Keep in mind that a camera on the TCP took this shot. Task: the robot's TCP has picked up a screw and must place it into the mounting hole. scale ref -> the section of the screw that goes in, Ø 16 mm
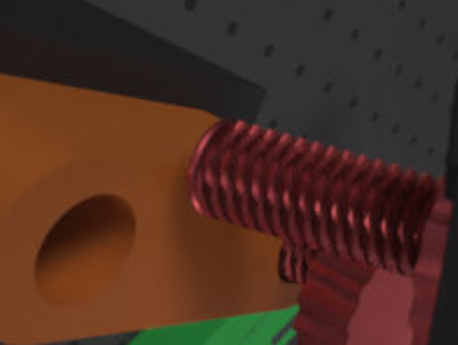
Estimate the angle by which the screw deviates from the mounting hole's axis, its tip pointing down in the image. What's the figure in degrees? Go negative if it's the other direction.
11
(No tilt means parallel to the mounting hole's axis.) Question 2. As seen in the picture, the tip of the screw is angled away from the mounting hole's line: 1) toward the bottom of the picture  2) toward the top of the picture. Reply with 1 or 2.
1
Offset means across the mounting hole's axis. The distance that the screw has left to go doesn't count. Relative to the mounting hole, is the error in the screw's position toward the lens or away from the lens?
Away from the lens
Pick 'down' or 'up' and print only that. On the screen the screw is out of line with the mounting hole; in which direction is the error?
up
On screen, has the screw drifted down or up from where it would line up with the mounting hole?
Up
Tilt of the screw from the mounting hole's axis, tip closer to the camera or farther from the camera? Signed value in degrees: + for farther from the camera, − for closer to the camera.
-2
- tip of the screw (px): (215, 166)
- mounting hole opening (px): (87, 250)
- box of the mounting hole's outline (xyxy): [34, 194, 135, 305]
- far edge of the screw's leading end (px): (235, 181)
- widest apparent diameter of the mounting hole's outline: 128 px
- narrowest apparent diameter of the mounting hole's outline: 80 px
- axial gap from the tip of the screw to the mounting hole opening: 2.8 mm
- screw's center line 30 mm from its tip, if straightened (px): (374, 250)
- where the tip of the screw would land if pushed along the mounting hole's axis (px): (202, 159)
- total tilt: 11°
